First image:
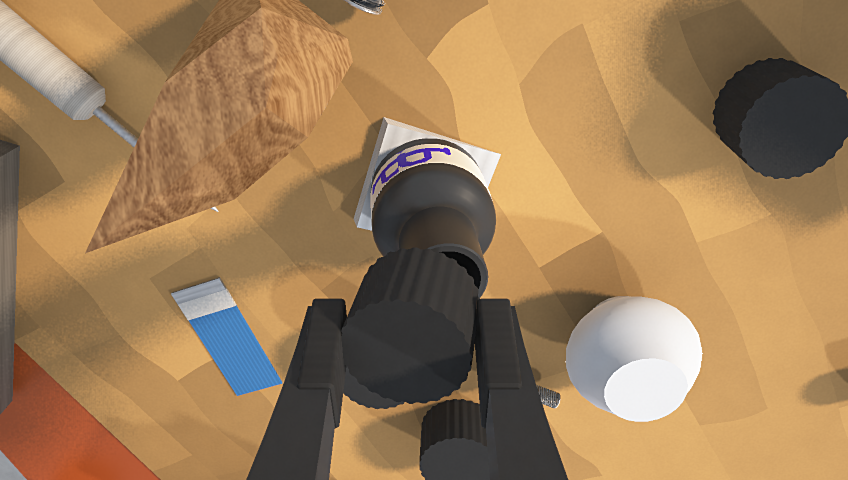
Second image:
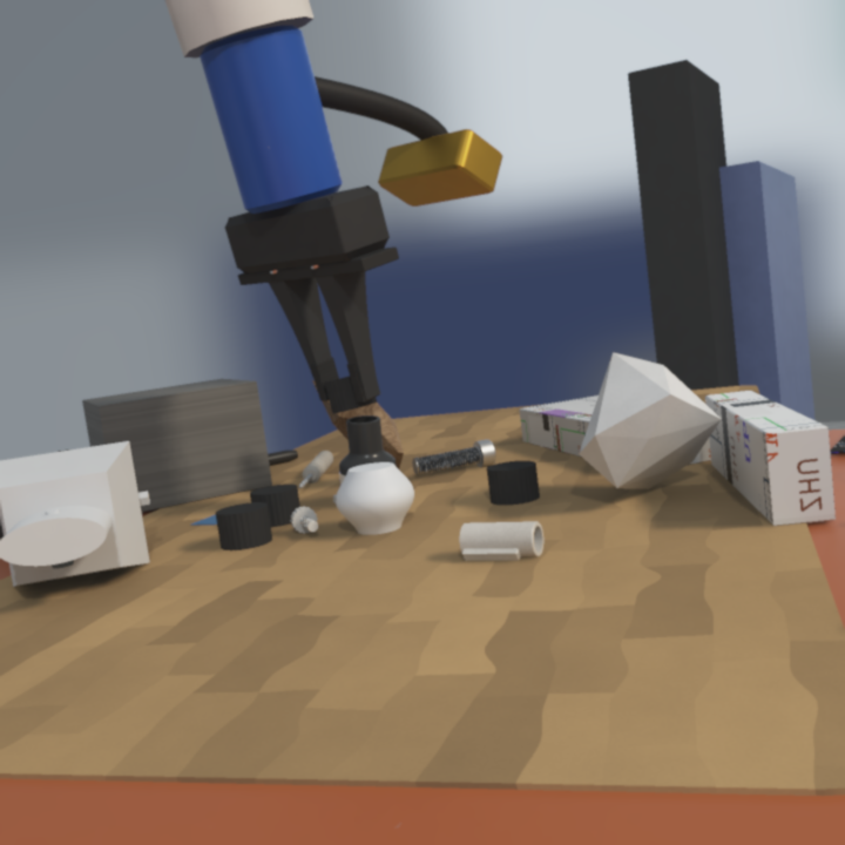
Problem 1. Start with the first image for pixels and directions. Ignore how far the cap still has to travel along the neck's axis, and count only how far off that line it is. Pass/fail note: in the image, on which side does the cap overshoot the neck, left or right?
Left
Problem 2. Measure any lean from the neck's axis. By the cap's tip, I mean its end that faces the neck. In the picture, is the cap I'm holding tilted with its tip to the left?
No
